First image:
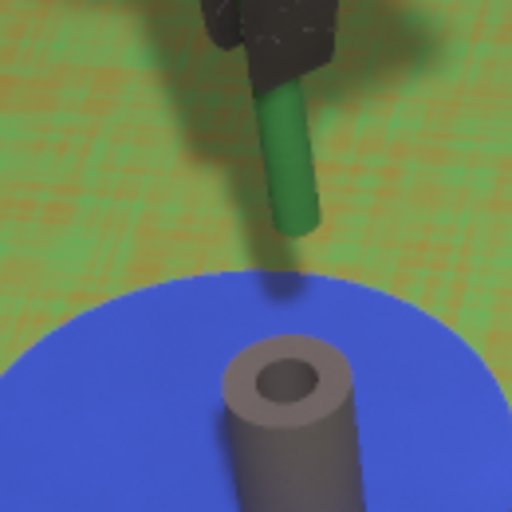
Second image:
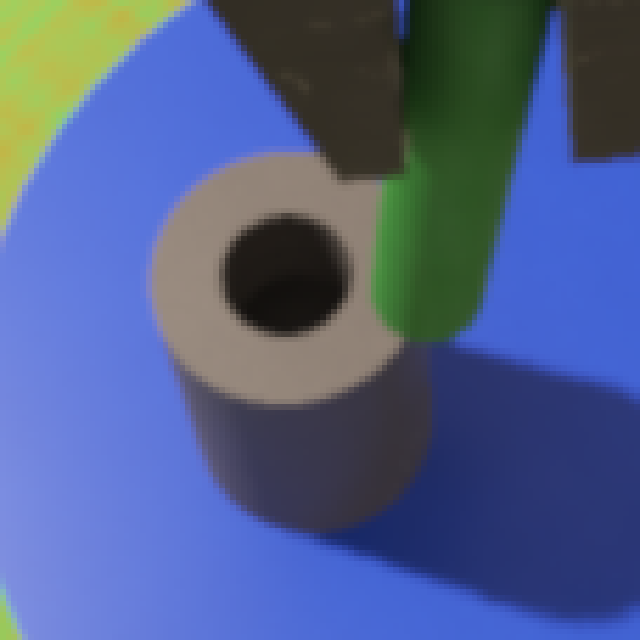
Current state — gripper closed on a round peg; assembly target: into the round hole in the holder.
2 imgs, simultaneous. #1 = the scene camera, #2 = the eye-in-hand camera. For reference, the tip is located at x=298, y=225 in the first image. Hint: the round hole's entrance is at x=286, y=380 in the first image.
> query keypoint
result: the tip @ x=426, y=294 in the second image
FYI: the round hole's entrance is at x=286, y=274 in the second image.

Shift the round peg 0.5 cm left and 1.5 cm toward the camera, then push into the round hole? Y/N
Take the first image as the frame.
No. Swing the round peg's top 5° toward the camera, pivoting on its tip. Then make that move, and push it straight in.
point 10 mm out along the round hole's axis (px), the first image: x=281, y=337
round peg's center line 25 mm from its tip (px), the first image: x=278, y=99
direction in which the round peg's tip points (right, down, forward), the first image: [0.12, 0.66, 0.74]
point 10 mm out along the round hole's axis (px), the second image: x=276, y=222
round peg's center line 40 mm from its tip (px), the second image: x=477, y=12
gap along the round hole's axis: 2.0 cm
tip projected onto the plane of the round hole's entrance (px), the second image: x=432, y=396
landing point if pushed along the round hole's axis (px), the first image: x=308, y=316
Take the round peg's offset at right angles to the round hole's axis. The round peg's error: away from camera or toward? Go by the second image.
Toward the camera.
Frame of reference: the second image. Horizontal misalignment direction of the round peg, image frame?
right
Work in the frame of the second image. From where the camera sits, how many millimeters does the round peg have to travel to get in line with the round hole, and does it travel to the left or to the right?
10 mm, to the left
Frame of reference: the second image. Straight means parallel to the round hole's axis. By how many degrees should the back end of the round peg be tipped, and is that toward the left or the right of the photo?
5°, toward the left.
